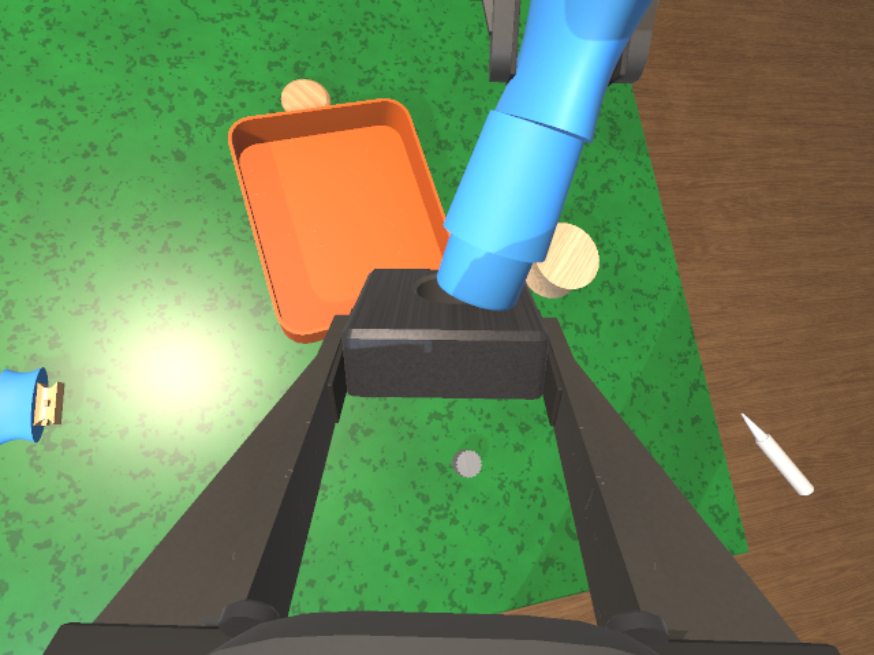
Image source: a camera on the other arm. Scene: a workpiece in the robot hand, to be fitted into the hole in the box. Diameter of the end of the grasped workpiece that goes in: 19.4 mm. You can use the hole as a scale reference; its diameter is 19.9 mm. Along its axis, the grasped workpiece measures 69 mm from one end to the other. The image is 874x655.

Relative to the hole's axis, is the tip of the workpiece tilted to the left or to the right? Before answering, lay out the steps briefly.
Tip at (475, 291)
50 mm back along its center line: (563, 54)
If it were straight, that would be at (486, 39)
The difference has a component of 79.8 px to the right
At about 5.42 px/mm, that's 79.8 / 5.42 = 14.7 mm
Its back end leans asin(14.7 / 50) = 17° that way, so its tip points to the left
So: Left
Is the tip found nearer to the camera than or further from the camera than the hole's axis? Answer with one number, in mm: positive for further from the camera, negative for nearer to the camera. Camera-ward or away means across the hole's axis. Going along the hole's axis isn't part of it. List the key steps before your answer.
Tip at (475, 291), hole at (455, 286)
Gap along the axis ≈ 2.9 mm
Pushed straight in, it lands at (474, 303)
Its miss has a component of 15.8 px nearer to the camera
Scale that way ≈ 1.54 px/mm
Offset = 15.8 / 1.54 = 10.3 mm
So: -10.3
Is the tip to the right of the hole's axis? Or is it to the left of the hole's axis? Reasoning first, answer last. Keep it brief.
Tip at (475, 291), hole at (455, 286)
Gap along the axis ≈ 2.9 mm
Pushed straight in, it lands at (474, 303)
Its miss has a component of 20.0 px to the right
Scale that way ≈ 4.09 px/mm
Offset = 20.0 / 4.09 = 4.9 mm
So: Right
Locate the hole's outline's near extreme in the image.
(453, 302)
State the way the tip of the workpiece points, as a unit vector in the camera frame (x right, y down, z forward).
[-0.30, 0.86, 0.41]
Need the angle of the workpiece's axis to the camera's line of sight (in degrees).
72
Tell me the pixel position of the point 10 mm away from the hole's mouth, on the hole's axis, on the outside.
(456, 248)
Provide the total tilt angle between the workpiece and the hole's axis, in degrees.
17
